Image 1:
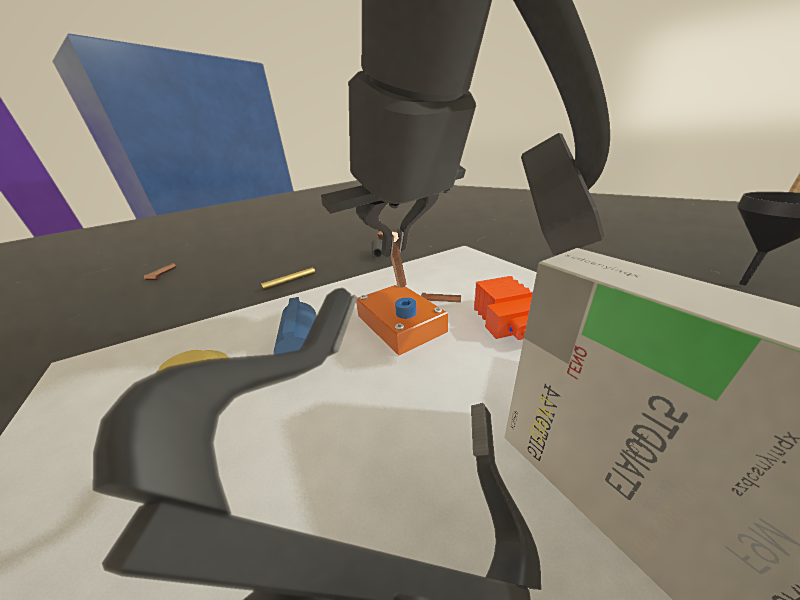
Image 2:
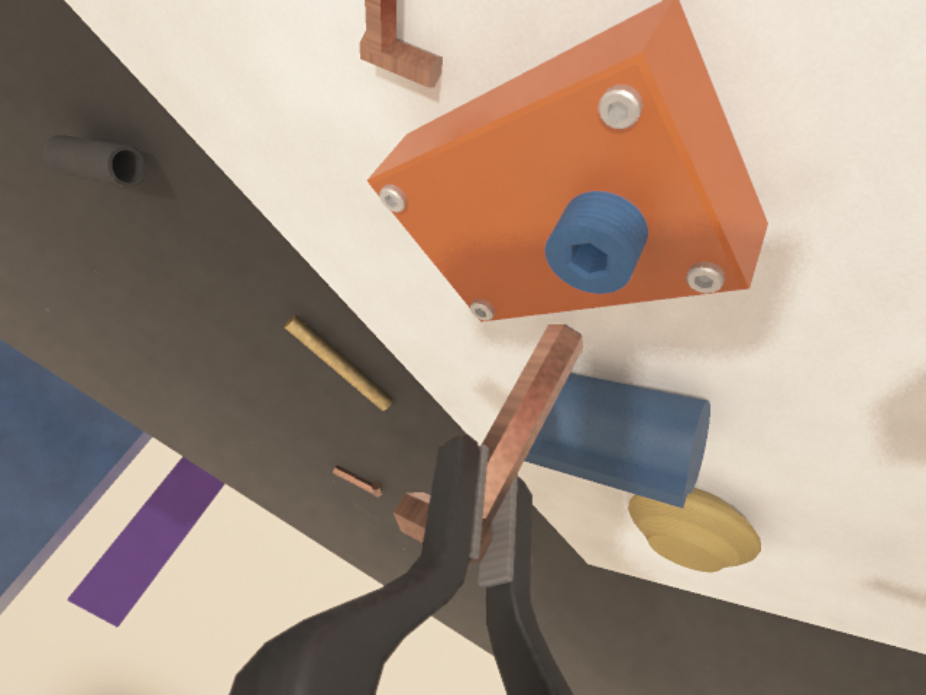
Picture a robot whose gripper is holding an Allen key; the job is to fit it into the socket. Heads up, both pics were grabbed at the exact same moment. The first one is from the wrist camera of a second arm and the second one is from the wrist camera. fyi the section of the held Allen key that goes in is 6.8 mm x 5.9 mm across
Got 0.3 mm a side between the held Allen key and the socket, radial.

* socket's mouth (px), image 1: (405, 302)
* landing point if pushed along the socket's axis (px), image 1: (403, 304)
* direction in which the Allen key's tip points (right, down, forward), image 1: [0.19, 0.88, 0.44]
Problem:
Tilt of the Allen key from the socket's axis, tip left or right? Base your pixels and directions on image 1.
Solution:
right
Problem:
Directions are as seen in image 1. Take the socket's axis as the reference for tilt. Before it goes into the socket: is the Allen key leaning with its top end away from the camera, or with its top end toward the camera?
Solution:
away
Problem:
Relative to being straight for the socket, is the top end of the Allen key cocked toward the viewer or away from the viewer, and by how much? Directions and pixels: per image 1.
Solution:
Away from the viewer, 4.5°
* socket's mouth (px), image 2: (587, 261)
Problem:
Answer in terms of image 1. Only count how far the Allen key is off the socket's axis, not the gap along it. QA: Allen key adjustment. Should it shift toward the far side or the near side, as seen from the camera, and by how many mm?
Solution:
Far side, 2 mm
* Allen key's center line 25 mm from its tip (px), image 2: (494, 468)
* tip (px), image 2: (567, 333)
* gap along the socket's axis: 15 mm
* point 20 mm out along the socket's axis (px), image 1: (403, 278)
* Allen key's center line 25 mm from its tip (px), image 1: (394, 252)
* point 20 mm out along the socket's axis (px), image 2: (544, 347)
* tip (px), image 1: (402, 285)
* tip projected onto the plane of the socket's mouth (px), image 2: (597, 270)
